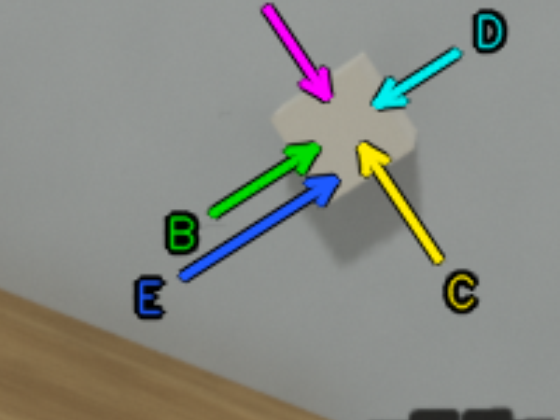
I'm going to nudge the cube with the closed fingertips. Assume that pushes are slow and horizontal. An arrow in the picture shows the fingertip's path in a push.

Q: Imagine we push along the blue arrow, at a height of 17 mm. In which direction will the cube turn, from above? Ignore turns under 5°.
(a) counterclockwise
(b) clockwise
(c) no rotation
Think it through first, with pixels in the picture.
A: The push goes from [184, 276] to [333, 180].
In the picture, it goes mostly right.
The center of mass is at [346, 125]. Projected to the push's height, it's at [343, 130].
The push's line passes below the center of mass.
Pushing right, below the center of mass, turns it counterclockwise.
Answer: a
